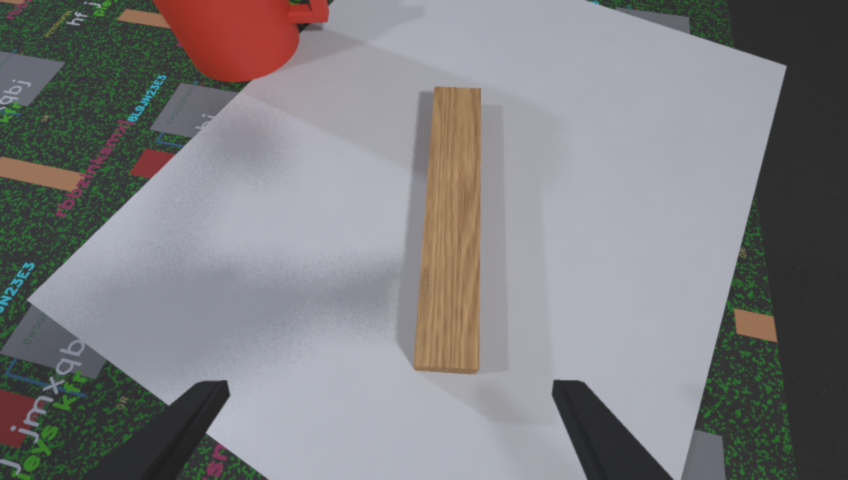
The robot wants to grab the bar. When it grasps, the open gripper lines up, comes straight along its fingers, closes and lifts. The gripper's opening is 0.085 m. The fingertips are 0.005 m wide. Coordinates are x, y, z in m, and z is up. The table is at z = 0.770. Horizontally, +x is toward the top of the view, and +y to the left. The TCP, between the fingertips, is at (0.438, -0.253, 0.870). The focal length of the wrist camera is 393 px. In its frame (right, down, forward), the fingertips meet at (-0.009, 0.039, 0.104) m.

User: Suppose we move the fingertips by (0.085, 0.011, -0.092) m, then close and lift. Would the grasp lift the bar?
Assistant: No.
